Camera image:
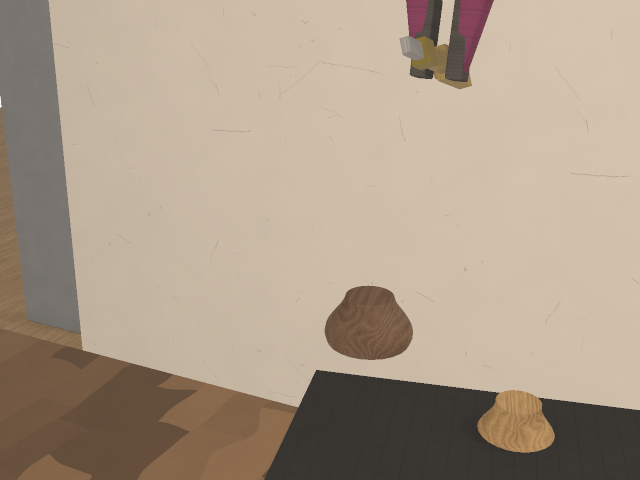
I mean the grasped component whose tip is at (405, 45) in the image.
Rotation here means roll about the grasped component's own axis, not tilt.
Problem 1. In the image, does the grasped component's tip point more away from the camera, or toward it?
Toward
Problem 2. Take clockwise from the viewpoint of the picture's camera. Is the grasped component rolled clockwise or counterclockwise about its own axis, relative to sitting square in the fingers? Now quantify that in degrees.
Counterclockwise, 20 degrees
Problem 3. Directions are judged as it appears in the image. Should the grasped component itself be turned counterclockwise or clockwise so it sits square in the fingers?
Clockwise
